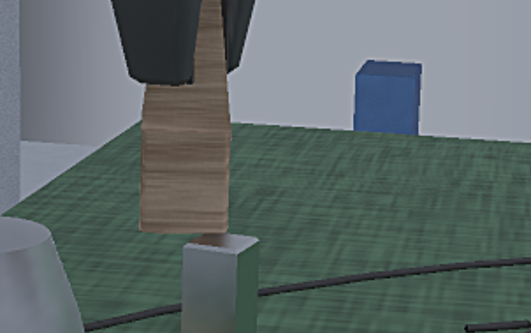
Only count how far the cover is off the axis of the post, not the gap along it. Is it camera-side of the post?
No.
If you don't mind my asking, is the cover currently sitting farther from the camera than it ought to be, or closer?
farther
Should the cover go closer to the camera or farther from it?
Closer
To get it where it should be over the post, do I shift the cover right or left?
right
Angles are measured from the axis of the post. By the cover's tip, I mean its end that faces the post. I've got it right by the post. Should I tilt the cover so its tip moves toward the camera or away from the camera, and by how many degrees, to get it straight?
Tip toward the camera, 2°
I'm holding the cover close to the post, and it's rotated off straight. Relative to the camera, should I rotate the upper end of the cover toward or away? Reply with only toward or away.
away
